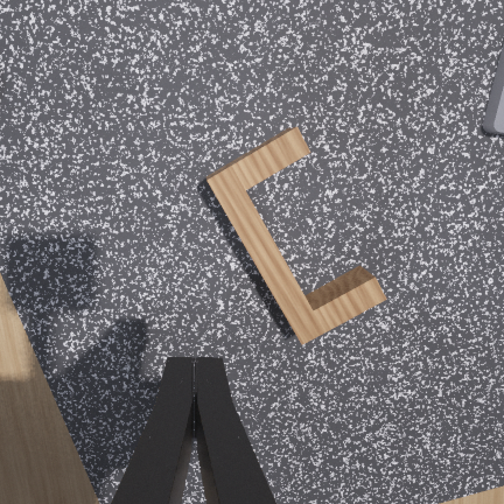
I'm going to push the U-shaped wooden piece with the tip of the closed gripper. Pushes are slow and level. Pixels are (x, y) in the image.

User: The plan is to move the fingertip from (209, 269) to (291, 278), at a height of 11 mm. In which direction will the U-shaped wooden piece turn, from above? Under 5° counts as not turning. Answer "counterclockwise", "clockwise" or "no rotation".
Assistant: counterclockwise
